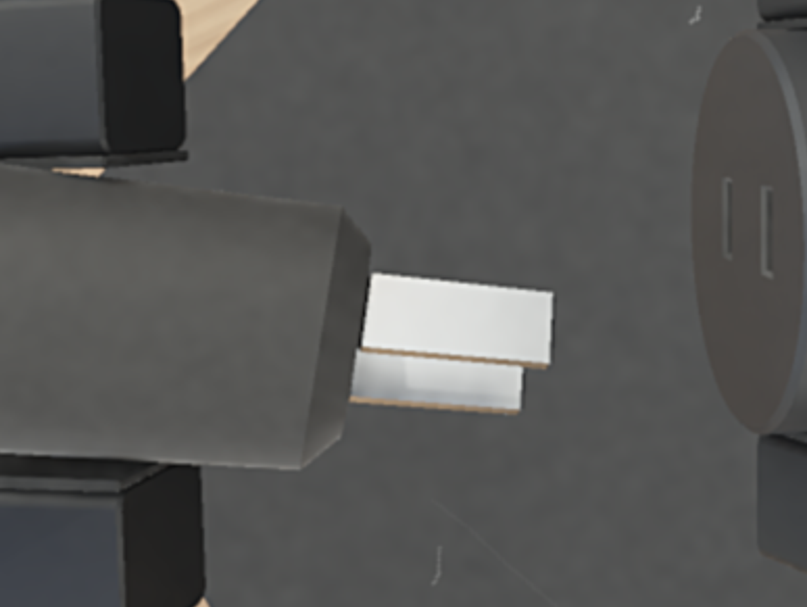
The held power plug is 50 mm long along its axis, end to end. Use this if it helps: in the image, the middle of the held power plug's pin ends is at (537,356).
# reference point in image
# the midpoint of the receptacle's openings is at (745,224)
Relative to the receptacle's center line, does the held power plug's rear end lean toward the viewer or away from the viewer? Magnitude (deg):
toward, 3°
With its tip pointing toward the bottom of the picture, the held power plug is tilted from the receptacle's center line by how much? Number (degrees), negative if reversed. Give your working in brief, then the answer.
Tip at (537,356)
30 mm back along its center line: (181,323)
If it were straight, that would be at (179,375)
The difference has a component of 52.6 px toward the top of the picture
At about 12.21 px/mm, that's 52.6 / 12.21 = 4.3 mm
Its rear end leans asin(4.3 / 30) = 8° that way, so its tip points toward the bottom of the picture
=> +8
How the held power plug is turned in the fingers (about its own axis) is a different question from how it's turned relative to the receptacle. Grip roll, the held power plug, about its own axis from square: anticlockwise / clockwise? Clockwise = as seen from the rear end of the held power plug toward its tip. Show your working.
Across its tip, its midline runs from (536,390) to (539,323)
Square in the fingers, that would run from (532,391) to (543,321)
So it's rolled about 31° anticlockwise
=> anticlockwise
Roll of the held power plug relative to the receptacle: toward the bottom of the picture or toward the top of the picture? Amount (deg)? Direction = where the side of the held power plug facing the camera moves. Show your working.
Across its tip, its midline runs from (536,390) to (539,323)
Matched to the receptacle, that would run from (532,391) to (543,321)
So it's rolled about 32° toward the top of the picture
=> up, 32°
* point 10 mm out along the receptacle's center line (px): (643,227)
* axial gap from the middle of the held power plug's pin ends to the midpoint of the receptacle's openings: 19.9 mm
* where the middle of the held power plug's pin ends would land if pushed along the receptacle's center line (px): (747,345)
